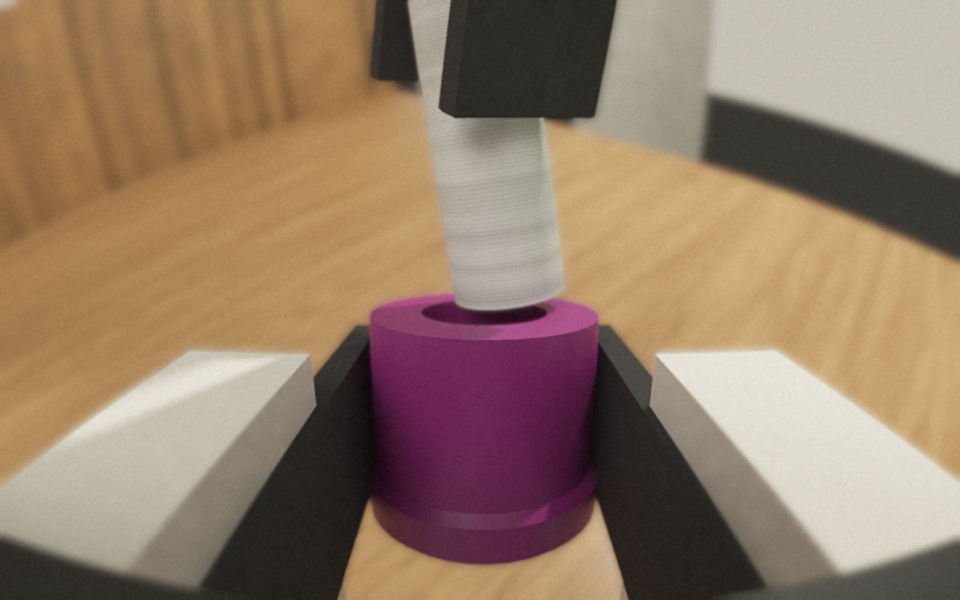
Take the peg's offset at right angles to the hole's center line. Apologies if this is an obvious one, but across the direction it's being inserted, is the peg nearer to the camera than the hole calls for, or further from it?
further
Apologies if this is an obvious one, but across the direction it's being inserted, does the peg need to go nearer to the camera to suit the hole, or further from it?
nearer
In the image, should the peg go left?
Yes
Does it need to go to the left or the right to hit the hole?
left
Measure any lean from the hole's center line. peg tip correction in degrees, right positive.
-8.5
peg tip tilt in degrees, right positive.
8.5
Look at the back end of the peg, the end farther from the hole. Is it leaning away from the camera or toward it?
Toward it
